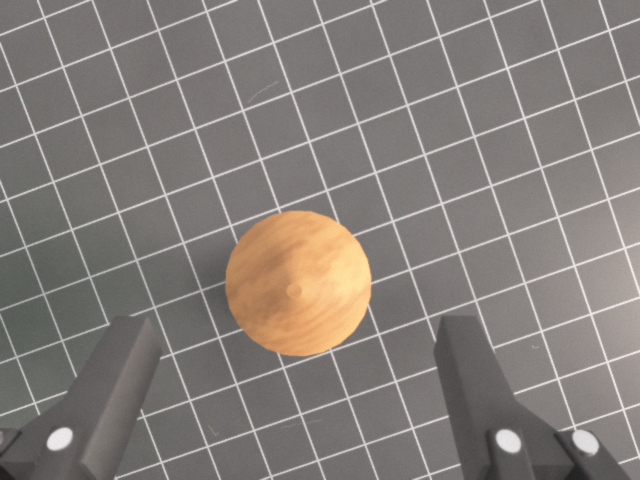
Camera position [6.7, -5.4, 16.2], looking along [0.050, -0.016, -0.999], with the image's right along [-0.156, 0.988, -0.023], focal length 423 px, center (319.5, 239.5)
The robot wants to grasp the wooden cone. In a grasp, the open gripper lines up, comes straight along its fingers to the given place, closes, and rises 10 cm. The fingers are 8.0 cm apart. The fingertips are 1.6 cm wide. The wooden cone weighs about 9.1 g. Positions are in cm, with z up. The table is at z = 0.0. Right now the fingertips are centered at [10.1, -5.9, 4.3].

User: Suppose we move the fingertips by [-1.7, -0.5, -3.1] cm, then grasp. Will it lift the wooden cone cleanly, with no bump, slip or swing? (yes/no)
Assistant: no

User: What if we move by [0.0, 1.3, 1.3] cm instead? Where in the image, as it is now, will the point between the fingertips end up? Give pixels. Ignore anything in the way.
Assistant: [341, 356]

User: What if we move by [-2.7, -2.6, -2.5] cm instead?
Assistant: [237, 226]

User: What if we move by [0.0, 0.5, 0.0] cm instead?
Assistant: [311, 336]

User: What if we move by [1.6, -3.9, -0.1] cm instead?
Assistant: [153, 366]

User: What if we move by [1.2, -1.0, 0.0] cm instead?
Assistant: [254, 371]

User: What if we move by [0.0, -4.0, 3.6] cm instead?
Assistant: [85, 351]
